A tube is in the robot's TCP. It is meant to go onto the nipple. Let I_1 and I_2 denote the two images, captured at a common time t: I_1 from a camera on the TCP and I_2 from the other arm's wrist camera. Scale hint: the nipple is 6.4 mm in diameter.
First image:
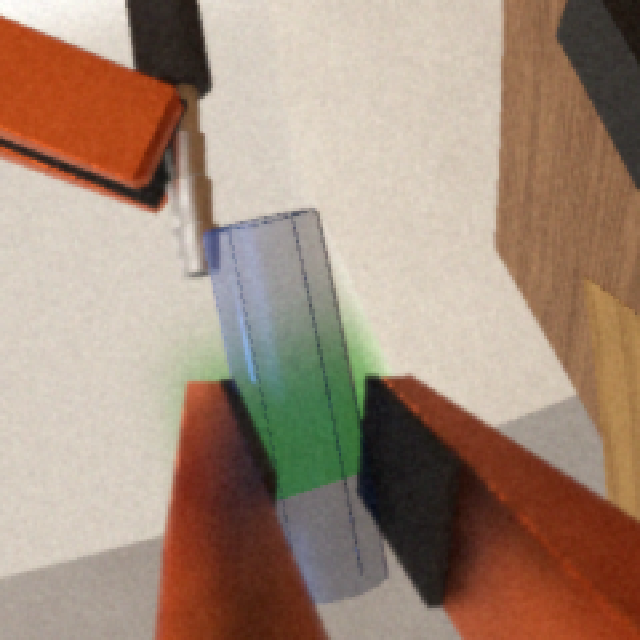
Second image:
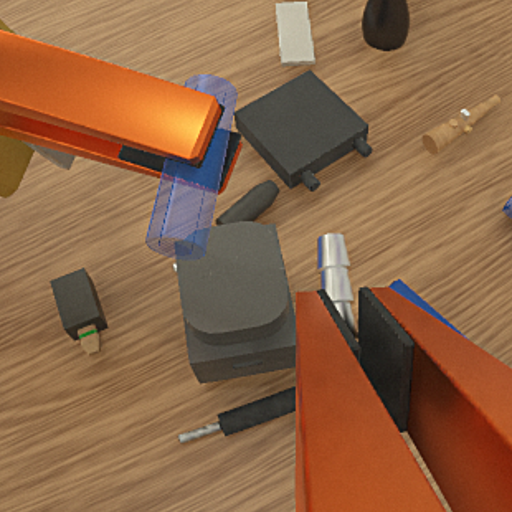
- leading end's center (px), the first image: (260, 221)
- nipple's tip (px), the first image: (201, 273)
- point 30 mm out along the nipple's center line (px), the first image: (232, 500)
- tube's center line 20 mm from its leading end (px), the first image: (298, 411)
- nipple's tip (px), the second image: (330, 238)
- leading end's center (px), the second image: (174, 249)
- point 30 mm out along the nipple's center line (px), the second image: (314, 100)
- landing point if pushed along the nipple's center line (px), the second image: (175, 261)
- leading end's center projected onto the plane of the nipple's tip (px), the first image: (256, 198)
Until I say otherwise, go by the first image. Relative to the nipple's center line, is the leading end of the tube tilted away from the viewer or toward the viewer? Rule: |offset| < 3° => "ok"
toward
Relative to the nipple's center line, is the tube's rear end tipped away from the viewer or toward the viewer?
away
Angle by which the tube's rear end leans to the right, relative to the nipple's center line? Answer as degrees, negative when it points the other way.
+3
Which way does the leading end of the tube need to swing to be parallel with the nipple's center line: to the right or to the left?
right
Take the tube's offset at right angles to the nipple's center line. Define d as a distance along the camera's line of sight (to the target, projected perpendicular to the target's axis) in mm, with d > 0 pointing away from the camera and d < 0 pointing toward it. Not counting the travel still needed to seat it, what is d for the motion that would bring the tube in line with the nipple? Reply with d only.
30.2
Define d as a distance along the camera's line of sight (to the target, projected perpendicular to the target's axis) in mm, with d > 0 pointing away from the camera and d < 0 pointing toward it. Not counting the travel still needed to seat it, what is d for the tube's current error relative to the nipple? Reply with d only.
-30.2
